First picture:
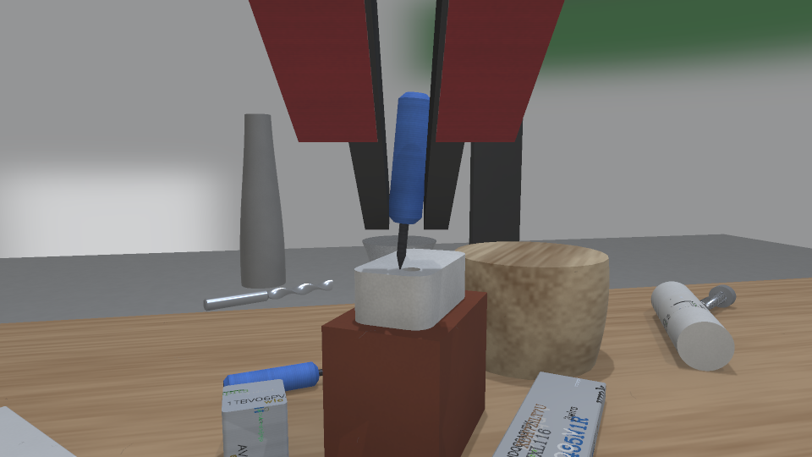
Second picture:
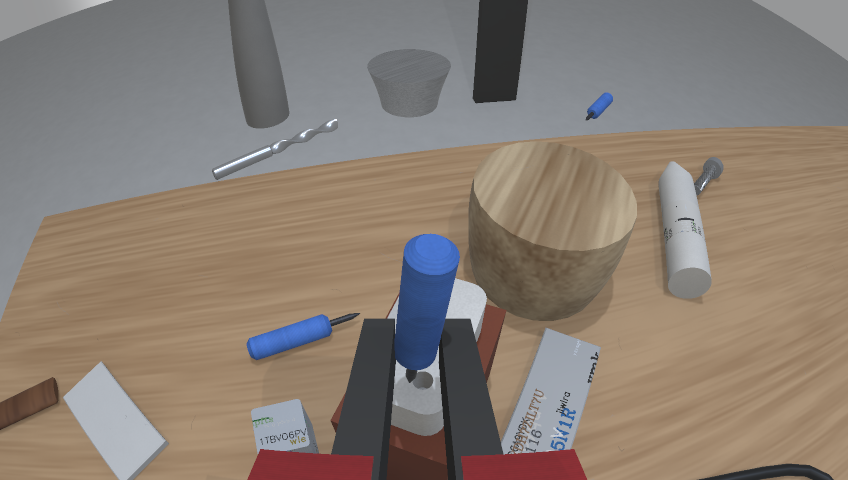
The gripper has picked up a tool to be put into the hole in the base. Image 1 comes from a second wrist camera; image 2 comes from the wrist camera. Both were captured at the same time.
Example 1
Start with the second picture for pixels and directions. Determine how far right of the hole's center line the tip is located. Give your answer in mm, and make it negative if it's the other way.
-3.7
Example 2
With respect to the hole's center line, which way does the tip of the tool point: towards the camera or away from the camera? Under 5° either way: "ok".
ok
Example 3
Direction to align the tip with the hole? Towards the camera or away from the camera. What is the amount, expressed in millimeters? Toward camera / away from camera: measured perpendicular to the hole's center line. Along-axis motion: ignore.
away, 0.7 mm
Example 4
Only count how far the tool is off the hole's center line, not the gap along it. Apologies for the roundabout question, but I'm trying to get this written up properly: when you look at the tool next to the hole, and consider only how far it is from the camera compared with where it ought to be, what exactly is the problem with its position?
It's too close to the camera
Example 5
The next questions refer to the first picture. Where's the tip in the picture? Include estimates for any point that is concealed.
(399, 269)
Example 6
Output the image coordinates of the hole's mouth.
(411, 269)
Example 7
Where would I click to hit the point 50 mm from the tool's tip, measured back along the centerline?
(414, 111)
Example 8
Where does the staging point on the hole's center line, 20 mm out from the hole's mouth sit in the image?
(411, 207)
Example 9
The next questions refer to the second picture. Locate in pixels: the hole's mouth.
(422, 380)
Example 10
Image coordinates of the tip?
(409, 382)
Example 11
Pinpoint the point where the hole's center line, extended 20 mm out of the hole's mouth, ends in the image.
(423, 343)
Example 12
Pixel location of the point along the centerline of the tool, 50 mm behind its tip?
(430, 264)
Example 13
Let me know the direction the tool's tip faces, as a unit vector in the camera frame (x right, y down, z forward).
[-0.09, 0.70, 0.71]
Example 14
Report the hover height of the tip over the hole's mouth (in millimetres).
0.2 mm
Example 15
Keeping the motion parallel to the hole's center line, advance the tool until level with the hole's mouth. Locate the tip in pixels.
(409, 382)
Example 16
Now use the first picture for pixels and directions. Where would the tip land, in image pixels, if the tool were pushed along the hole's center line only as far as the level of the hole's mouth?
(399, 269)
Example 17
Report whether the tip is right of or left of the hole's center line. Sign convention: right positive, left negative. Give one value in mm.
-3.7
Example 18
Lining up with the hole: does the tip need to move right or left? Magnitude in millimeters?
right, 3.7 mm
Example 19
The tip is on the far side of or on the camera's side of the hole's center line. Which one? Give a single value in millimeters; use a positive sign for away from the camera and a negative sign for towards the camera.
-0.7
